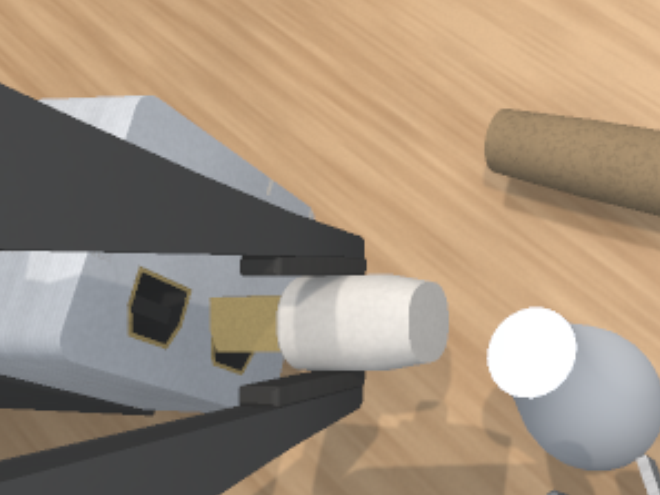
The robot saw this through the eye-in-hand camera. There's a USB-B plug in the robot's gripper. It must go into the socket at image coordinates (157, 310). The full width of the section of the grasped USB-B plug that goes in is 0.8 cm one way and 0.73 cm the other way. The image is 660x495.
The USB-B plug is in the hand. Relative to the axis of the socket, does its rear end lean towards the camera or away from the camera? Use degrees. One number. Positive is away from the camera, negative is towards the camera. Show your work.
Tip at (230, 322)
30 mm back along its center line: (425, 322)
If it were straight, that would be at (432, 327)
The difference has a component of 6.3 px towards the camera
At about 3.59 px/mm, that's 6.3 / 3.59 = 1.8 mm
Its rear end leans asin(1.8 / 30) = 3° that way, so its tip points away from the camera
So: -3
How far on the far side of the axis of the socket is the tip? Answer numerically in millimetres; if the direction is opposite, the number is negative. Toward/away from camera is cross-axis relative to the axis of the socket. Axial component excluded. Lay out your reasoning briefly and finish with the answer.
Tip at (230, 322), socket at (157, 310)
Gap along the axis ≈ 6.6 mm
Pushed straight in, it lands at (189, 321)
Its miss has a component of 32.8 px away from the camera
Scale that way ≈ 5.62 px/mm
Offset = 32.8 / 5.62 = 5.8 mm
So: 5.8
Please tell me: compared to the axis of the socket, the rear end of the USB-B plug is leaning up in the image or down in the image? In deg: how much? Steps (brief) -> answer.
Tip at (230, 322)
30 mm back along its center line: (425, 322)
If it were straight, that would be at (432, 327)
The difference has a component of 5.5 px up in the image
At about 7.73 px/mm, that's 5.5 / 7.73 = 0.7 mm
Its rear end leans asin(0.7 / 30) = 1° that way, so its tip points down in the image
So: Up, 1°
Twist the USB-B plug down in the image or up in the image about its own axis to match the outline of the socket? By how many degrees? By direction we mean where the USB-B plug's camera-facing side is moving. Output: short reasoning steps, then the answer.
Across its tip, its midline runs from (230, 296) to (231, 349)
Matched to the socket, that would run from (237, 297) to (224, 348)
So it's rolled about 20° down in the image
So: Up, 20°
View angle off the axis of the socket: 48°
